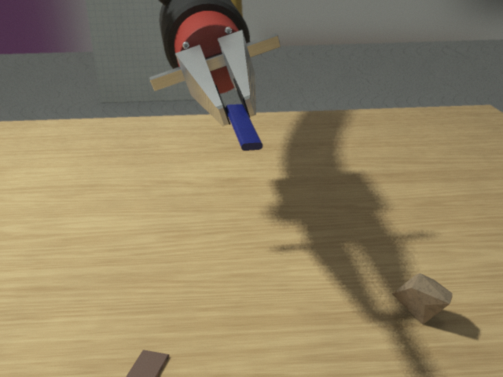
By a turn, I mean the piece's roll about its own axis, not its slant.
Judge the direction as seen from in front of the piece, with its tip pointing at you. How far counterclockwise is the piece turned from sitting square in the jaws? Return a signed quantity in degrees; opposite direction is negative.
-17
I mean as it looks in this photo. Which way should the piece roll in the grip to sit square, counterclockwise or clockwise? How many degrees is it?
17° counterclockwise
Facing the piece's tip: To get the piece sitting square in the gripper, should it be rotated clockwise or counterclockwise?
Counterclockwise
